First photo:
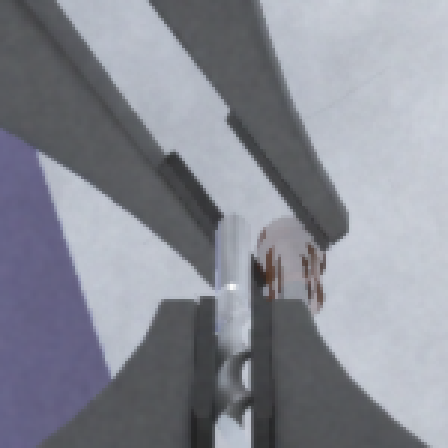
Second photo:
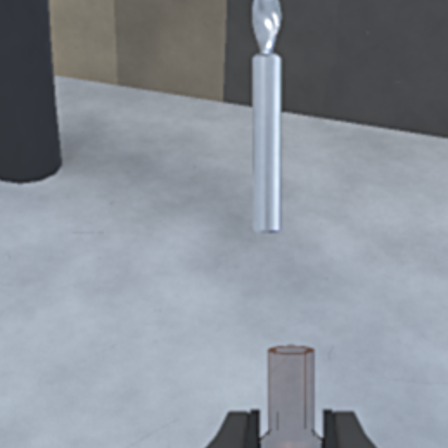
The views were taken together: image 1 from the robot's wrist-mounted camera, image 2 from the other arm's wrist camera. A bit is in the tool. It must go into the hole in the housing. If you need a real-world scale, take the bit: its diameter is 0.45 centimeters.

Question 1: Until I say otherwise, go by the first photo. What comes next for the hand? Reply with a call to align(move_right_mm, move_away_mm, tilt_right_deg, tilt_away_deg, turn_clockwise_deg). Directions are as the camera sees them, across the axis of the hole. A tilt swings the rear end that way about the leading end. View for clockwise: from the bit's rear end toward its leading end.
align(8.6, 20.2, 0, 0, 0)
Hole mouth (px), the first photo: (295, 297)
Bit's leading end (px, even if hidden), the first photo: (233, 228)
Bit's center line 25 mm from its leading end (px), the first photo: (233, 294)
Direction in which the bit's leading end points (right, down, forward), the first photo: [0.00, -0.24, 0.97]
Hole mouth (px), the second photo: (291, 349)
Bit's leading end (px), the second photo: (267, 232)
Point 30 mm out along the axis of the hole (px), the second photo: (291, 190)
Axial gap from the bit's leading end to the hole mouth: 23.3 mm
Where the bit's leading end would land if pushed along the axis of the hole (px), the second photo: (267, 375)
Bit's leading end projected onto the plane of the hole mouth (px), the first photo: (233, 179)
